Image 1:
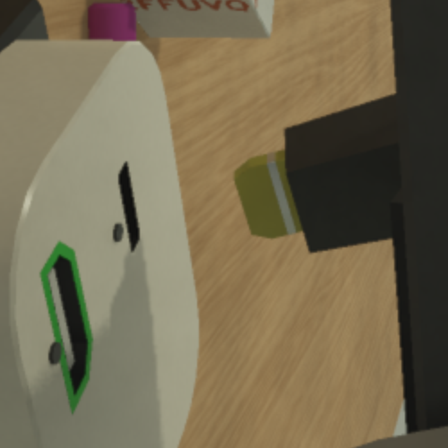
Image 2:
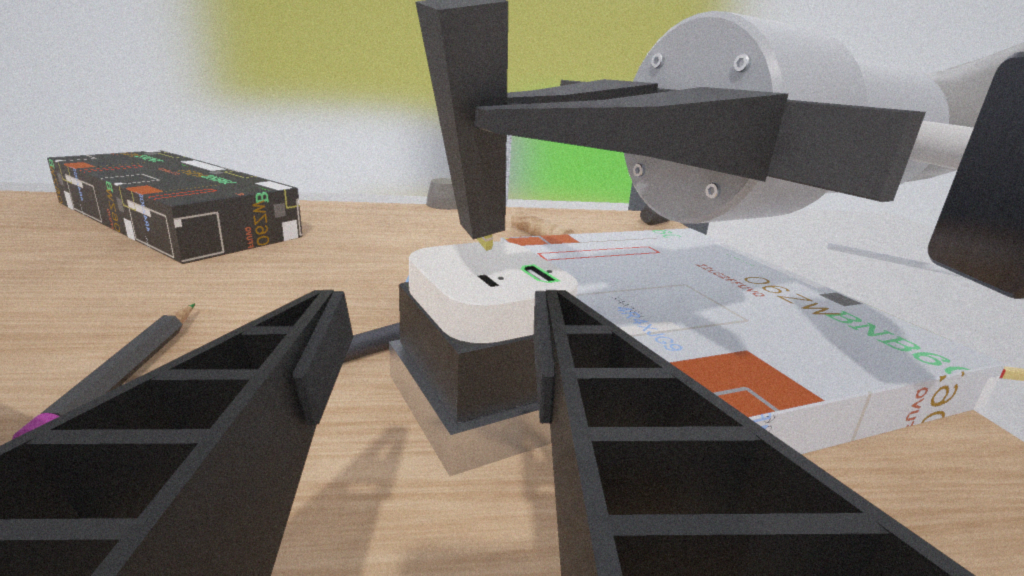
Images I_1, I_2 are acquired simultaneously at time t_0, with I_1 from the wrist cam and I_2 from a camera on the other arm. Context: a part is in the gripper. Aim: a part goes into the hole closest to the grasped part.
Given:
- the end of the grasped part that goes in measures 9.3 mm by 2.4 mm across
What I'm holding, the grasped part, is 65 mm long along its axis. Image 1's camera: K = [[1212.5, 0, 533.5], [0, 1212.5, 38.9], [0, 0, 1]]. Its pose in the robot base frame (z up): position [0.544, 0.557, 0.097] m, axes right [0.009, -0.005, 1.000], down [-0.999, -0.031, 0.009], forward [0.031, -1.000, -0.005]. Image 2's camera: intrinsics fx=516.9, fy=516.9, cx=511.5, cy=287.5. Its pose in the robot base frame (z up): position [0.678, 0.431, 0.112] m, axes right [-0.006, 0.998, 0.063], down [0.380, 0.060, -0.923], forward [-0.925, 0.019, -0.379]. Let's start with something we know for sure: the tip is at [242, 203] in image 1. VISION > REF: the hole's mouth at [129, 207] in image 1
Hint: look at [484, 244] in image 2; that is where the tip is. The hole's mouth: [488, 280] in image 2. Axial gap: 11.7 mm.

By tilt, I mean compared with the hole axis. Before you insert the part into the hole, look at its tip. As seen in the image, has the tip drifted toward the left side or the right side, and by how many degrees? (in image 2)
The right side, 7 degrees
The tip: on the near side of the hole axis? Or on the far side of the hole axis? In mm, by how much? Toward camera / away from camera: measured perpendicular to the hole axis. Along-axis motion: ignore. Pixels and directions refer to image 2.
0.3 mm to the near side
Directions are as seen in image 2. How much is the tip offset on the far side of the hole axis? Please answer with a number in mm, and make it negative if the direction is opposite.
-0.3
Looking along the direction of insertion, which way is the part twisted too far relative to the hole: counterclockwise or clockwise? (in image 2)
clockwise
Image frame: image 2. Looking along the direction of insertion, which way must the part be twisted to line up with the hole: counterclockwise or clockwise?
counterclockwise
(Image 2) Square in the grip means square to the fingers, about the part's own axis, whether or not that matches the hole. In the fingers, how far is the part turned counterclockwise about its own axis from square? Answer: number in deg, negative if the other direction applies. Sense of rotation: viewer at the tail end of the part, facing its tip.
-4
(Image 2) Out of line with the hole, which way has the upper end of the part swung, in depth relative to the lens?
Toward the lens
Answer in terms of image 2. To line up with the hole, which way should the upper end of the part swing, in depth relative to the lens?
Away from the lens
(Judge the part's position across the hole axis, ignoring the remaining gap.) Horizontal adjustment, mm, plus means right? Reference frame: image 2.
1.7 mm
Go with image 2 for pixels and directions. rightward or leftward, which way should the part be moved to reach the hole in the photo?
rightward
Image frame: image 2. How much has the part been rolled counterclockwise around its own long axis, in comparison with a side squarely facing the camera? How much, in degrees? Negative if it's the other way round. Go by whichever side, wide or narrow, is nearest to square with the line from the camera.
+20
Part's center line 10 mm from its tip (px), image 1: [333, 180]
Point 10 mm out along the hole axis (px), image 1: [222, 208]
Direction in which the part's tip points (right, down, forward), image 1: [-0.97, 0.23, -0.11]
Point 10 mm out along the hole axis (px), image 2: [489, 249]
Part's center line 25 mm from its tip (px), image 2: [476, 166]
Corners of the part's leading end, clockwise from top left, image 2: [476, 239], [482, 238], [492, 249], [486, 251]
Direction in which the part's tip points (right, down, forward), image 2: [0.05, 0.80, 0.59]
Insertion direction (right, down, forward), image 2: [-0.06, 0.92, 0.38]
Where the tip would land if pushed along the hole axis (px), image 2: [482, 280]
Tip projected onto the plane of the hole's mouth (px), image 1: [134, 202]
